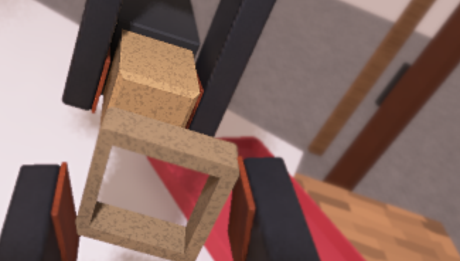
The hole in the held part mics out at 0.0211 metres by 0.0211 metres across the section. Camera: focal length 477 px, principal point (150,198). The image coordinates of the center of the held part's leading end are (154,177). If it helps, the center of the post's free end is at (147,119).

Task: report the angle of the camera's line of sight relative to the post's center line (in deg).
33 deg

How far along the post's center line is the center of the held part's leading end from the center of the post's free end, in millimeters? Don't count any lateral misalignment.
23 mm

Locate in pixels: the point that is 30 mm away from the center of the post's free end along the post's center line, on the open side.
(149,200)

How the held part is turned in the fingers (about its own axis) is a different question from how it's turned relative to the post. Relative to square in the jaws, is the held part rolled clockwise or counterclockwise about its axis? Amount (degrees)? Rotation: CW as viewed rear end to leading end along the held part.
Clockwise, 18 deg

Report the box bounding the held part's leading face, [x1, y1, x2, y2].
[80, 104, 239, 239]

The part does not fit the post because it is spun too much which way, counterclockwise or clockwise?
counterclockwise

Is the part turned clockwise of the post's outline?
No.

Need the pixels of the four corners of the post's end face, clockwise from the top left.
(123,78), (193,98), (168,155), (104,138)

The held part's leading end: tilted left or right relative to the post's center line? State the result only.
Right

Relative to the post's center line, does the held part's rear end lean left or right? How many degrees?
Left, 6 deg

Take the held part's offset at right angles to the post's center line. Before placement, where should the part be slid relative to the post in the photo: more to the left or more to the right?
It should be slid more to the left.

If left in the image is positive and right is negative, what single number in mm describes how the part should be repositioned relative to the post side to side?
+1 mm

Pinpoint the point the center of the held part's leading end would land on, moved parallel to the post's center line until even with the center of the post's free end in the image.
(152,119)
